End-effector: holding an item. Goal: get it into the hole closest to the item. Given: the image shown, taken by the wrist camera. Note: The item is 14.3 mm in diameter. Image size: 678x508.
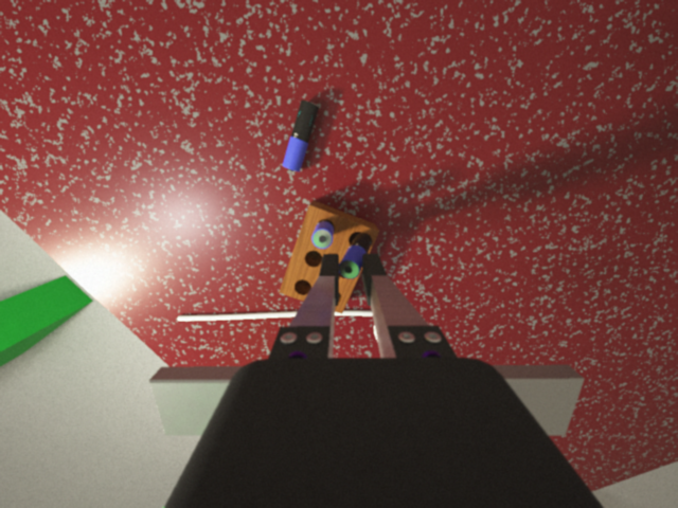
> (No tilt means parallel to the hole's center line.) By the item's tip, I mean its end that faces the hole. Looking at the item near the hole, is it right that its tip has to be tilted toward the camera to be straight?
No
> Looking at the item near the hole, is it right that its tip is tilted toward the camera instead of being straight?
Yes
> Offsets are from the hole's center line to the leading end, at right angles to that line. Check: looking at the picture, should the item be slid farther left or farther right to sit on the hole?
Farther left
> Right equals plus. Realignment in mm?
-4.5 mm
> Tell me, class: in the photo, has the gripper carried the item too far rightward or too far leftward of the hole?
It has carried it too far rightward.
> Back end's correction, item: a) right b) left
a
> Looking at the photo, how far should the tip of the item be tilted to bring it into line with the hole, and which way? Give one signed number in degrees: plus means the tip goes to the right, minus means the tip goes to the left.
-16°
